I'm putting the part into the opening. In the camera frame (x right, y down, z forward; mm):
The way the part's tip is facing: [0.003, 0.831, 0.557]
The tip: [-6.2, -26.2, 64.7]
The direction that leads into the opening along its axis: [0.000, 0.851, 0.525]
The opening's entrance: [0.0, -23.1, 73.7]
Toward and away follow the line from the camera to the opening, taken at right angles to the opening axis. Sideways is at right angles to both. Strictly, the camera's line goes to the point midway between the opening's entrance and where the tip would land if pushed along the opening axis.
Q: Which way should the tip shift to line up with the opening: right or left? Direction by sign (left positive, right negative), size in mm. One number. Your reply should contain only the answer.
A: -6
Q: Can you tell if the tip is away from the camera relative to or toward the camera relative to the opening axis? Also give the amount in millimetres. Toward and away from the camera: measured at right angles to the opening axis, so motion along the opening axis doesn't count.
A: toward, 6 mm
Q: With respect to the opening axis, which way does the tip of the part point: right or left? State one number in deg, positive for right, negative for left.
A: 0
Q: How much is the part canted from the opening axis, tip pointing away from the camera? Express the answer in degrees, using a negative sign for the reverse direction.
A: +2
